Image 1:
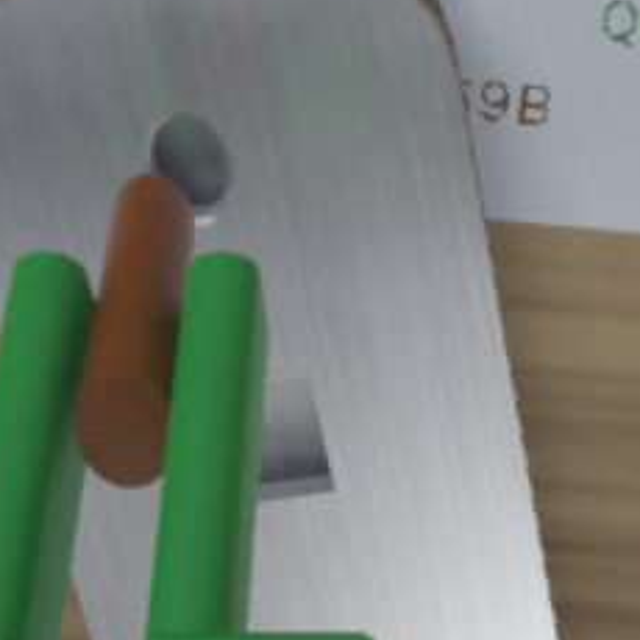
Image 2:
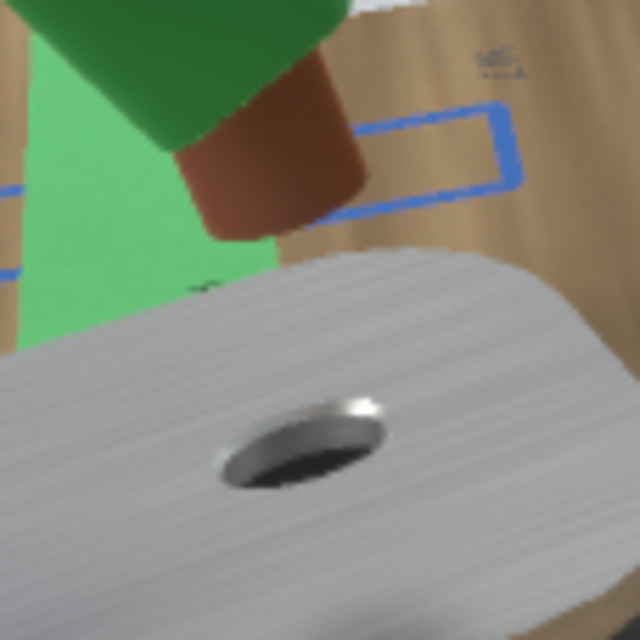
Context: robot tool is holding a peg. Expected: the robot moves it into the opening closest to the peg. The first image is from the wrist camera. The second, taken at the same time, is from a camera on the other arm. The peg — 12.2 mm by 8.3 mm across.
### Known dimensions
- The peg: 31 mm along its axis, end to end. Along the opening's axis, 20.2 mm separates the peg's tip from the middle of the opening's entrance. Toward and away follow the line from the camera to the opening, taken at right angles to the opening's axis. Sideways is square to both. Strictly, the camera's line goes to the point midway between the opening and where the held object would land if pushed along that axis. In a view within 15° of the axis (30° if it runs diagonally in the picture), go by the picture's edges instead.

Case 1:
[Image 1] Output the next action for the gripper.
Tilt the peg's tail end 7.5° to the left and 6.5° nearer to the camera, pivoting on its tip. Turn it 9.7° anticlockwise, as seen from its tail end. Move the peg 2 mm to the right and 2 mm further from the camera. Then slide it straight in.
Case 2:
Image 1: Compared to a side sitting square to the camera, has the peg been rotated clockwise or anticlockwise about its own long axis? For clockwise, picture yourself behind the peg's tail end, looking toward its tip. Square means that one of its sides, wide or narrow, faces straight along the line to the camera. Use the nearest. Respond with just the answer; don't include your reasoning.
anticlockwise
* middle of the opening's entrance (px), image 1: (188, 169)
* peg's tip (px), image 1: (153, 225)
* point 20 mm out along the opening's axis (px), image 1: (160, 248)
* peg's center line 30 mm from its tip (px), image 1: (127, 427)
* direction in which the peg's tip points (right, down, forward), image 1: [-0.08, -0.49, 0.87]
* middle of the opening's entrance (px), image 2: (303, 444)
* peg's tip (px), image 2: (287, 199)
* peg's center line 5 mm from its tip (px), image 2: (263, 145)
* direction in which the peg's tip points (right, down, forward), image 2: [0.17, 0.77, 0.61]
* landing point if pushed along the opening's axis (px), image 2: (338, 431)
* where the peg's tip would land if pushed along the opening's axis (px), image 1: (182, 147)
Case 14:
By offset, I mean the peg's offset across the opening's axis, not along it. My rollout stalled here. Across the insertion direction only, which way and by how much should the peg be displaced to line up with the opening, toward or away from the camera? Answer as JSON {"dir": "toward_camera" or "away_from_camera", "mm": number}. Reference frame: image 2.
{"dir": "toward_camera", "mm": 1}
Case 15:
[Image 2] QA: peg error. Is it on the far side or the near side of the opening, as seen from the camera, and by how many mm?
Far side, 1 mm
